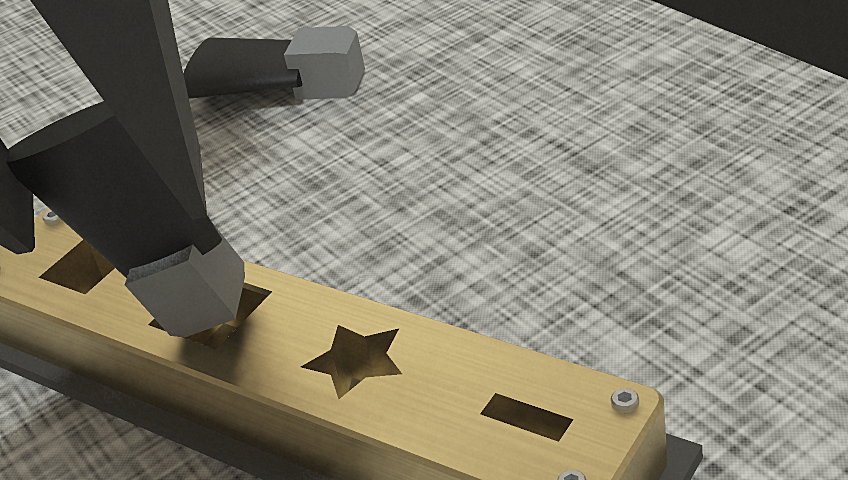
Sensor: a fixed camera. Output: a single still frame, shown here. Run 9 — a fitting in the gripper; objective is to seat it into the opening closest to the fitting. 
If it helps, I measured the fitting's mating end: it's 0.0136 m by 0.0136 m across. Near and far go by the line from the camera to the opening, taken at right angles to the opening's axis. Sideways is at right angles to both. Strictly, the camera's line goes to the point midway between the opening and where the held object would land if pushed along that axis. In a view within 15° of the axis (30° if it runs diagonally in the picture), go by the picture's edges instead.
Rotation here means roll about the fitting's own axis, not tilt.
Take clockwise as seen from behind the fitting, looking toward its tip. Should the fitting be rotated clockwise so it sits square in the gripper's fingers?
No

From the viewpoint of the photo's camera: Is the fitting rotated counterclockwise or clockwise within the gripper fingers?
Clockwise
